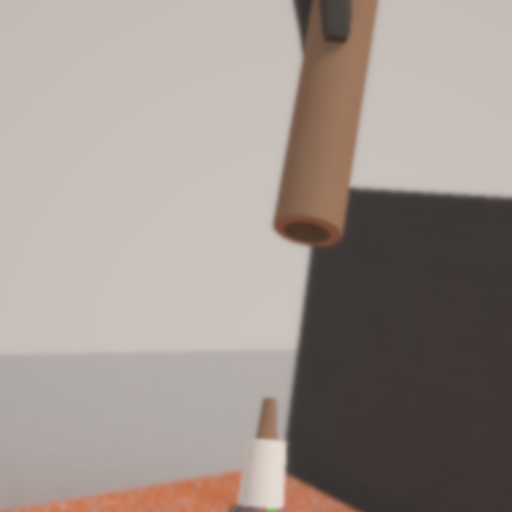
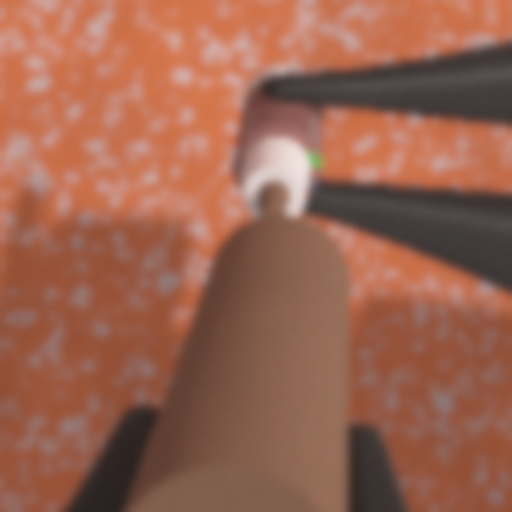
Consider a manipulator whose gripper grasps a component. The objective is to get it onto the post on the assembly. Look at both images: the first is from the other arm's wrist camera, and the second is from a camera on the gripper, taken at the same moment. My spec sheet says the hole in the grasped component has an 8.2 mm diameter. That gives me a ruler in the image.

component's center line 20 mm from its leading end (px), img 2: (266, 356)
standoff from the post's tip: 29.2 mm
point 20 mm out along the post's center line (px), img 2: (265, 285)
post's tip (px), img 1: (269, 398)
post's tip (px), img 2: (271, 217)

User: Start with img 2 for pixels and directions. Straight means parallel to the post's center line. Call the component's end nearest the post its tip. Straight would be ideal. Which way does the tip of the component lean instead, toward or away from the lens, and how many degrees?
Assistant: Away from the lens, 4.9°

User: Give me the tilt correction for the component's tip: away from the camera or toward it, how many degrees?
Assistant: Toward the camera, 4.9°
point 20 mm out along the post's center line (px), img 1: (280, 282)

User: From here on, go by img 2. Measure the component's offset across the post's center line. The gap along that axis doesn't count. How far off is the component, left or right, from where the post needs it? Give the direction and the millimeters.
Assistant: 1.3 mm right

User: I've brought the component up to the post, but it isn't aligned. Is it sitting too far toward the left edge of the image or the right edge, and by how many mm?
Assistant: The right edge, 1.3 mm
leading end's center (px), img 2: (279, 283)

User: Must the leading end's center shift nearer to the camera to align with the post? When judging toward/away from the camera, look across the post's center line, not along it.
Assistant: no
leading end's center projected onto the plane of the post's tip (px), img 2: (287, 183)
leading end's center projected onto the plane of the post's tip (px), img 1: (293, 399)
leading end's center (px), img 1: (306, 232)

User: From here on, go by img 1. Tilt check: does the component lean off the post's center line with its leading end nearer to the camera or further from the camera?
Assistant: nearer

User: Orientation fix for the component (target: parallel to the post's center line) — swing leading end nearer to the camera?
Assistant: no

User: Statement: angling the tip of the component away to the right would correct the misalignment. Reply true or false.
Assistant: true
